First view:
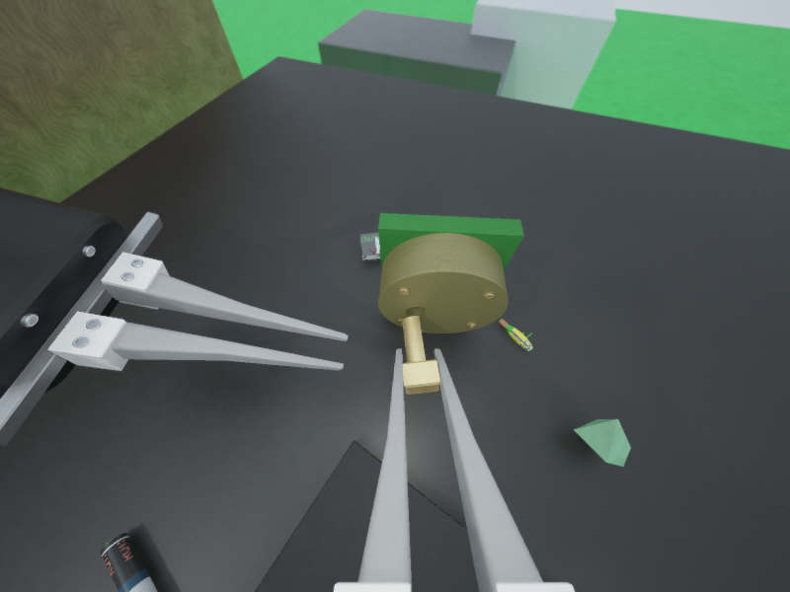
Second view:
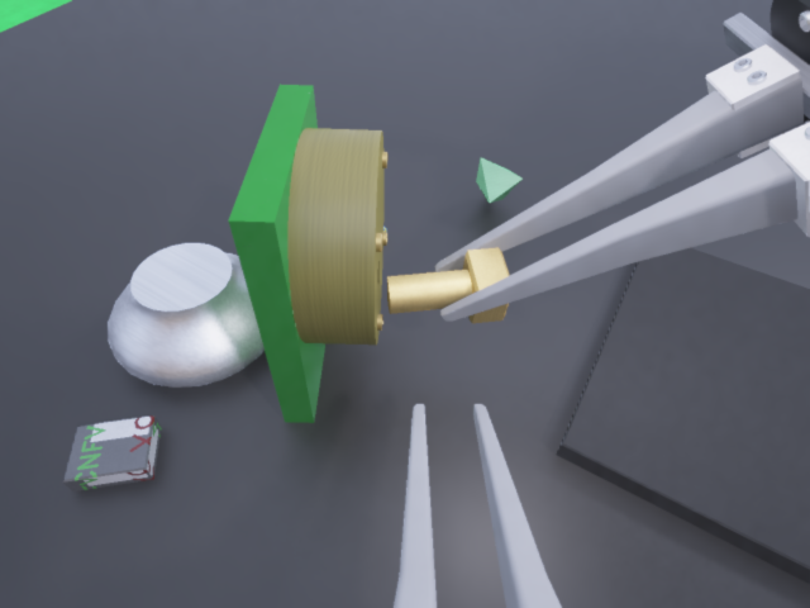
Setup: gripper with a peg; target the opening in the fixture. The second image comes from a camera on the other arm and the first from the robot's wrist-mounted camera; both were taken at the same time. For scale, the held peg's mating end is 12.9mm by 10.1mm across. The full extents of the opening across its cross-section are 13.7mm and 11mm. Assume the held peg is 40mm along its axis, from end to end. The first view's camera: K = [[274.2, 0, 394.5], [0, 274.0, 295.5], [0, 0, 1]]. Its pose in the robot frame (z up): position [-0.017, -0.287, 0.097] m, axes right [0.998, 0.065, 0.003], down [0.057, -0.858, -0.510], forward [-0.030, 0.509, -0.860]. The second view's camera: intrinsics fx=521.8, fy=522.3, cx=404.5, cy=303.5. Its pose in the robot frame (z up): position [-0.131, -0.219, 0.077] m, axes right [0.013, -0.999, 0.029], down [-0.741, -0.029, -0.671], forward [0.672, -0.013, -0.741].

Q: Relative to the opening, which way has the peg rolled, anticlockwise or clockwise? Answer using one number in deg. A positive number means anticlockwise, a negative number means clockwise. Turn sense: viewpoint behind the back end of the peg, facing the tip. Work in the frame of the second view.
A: 5

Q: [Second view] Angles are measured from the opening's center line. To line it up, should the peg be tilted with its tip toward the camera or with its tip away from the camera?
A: Tilt it 6° with its tip away from the camera.

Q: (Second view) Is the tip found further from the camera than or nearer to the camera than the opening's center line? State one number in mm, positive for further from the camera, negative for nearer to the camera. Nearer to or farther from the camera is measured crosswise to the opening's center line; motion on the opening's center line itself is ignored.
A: 2.0

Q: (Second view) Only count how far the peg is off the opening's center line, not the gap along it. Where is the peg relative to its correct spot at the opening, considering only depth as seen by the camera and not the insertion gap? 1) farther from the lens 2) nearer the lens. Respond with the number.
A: 1

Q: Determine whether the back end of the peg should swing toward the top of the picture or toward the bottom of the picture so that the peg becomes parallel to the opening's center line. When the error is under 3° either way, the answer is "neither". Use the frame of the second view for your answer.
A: Down

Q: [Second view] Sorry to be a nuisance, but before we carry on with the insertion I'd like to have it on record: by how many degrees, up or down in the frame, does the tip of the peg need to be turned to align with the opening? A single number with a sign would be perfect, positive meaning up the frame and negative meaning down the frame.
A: +7°

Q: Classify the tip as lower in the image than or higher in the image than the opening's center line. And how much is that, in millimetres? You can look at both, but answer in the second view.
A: Lower, 4.9 mm

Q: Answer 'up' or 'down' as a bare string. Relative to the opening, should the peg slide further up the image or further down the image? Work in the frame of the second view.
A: up
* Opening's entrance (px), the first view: [417, 312]
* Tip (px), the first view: [413, 320]
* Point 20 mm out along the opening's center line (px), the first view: [416, 344]
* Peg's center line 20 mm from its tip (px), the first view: [417, 352]
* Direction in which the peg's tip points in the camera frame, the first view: [-0.09, -0.85, 0.52]
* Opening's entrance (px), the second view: [378, 280]
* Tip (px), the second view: [388, 295]
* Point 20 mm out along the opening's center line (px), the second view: [438, 282]
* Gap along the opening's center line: 3.4 mm
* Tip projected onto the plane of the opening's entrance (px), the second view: [378, 294]
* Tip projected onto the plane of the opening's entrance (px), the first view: [413, 315]

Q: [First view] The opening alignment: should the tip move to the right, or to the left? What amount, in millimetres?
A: Right, 2.4 mm

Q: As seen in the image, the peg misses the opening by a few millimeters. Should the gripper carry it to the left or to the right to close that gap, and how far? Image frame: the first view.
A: To the right, 2.4 mm
